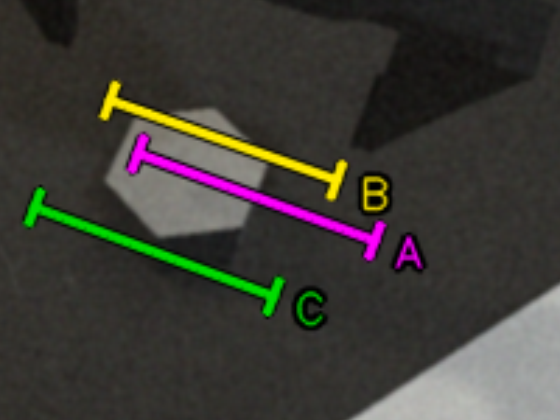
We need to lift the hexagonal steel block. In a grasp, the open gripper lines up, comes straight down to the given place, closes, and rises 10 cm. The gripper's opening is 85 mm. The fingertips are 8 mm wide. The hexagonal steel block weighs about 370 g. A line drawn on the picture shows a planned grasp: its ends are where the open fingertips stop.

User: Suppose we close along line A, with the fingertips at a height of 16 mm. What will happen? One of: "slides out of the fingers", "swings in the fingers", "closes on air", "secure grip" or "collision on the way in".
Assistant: collision on the way in
